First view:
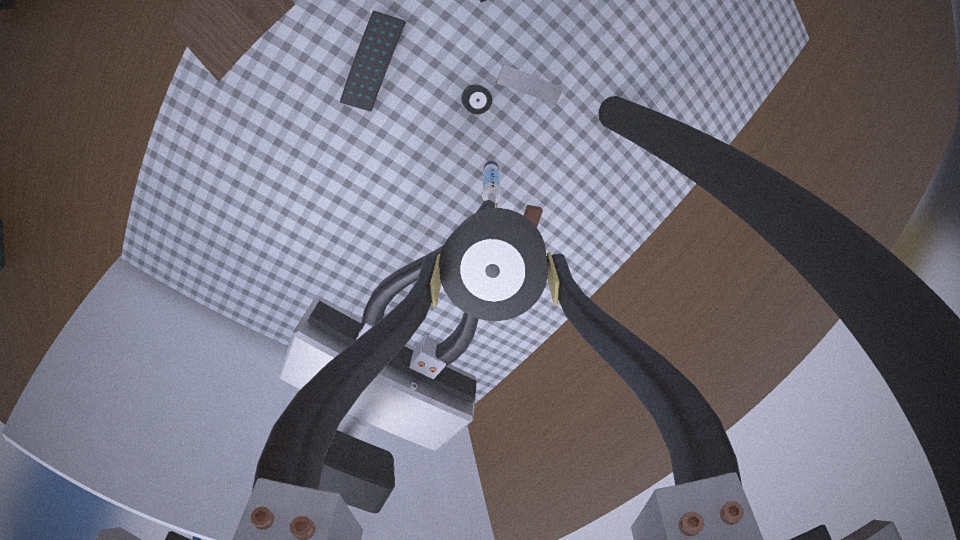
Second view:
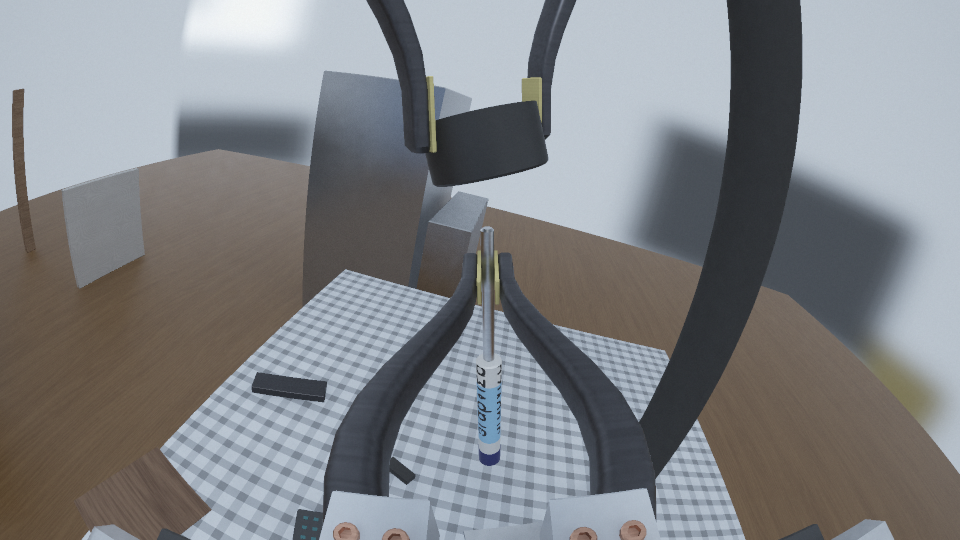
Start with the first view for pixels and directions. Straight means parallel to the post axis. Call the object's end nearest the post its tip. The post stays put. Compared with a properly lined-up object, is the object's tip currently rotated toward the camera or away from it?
The tip is rotated 11° away from the camera.
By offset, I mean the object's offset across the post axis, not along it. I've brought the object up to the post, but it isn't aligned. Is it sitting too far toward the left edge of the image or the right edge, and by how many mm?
The right edge, 2 mm
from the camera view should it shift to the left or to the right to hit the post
to the left
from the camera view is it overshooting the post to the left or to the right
to the right
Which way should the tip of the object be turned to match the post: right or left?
Left
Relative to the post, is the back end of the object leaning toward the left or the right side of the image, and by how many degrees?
Toward the left side, 6 degrees
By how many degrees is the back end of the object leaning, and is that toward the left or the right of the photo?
6°, toward the left.
